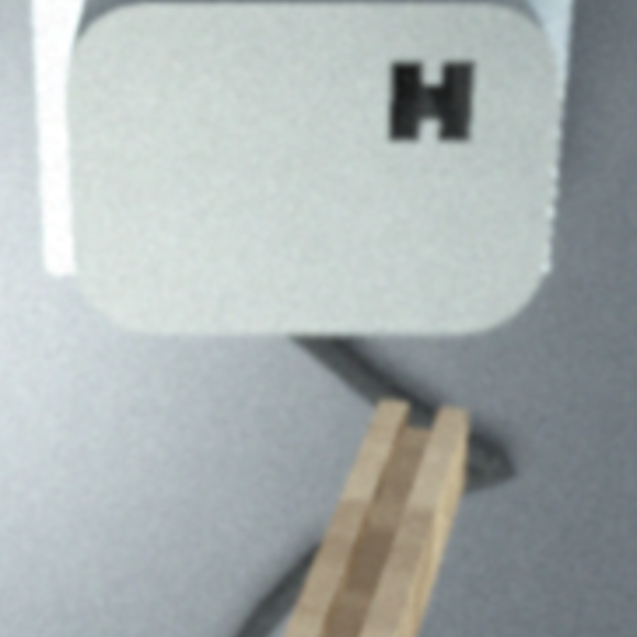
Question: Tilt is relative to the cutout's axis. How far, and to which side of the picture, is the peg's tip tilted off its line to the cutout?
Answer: 15° to the right
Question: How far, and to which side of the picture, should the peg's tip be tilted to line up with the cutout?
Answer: 15° to the left
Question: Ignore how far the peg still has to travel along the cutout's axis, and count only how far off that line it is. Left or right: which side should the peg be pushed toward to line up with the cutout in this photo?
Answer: right
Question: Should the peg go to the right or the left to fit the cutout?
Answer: It should go to the right.
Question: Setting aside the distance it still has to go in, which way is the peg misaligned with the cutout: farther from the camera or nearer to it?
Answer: Farther
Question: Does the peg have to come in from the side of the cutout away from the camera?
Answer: Yes
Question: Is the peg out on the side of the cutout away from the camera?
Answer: Yes
